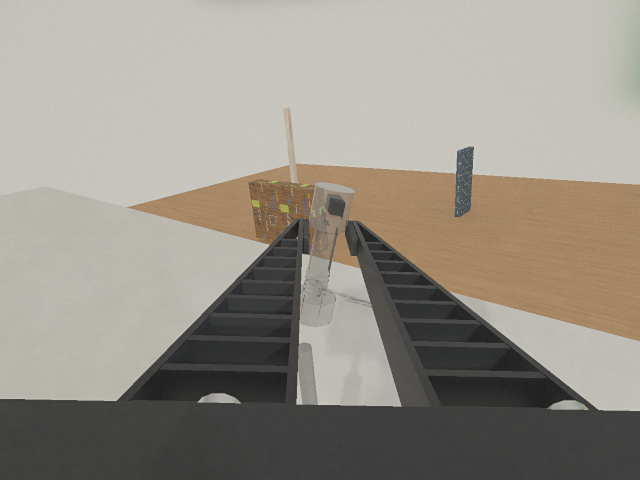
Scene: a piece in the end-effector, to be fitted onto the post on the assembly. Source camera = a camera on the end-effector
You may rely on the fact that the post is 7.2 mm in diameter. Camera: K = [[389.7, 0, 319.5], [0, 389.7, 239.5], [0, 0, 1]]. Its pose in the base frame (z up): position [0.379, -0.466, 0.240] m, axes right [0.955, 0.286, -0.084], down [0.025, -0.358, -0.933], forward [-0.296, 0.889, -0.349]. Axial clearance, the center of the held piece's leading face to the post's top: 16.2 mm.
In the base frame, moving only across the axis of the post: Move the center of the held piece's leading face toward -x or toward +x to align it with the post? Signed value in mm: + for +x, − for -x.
-4.1
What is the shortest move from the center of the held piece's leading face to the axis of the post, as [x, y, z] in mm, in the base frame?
[-4.1, -1.2, 0.0]
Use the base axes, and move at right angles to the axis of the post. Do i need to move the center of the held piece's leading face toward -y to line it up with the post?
yes
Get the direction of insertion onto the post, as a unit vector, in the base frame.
[0.00, 0.00, -1.00]
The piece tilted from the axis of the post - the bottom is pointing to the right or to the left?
left
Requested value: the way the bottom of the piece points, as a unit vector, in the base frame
[-0.24, -0.10, -0.96]
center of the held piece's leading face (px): (309, 314)
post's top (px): (303, 347)
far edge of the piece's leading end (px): (308, 303)
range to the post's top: 17.8 cm
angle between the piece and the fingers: 90 degrees
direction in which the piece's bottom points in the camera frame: [-0.18, 0.93, 0.32]
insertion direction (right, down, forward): [0.08, 0.93, 0.35]
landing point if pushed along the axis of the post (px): (313, 346)
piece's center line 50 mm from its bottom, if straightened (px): (297, 200)
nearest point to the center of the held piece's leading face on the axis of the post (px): (299, 315)
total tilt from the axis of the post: 15 degrees
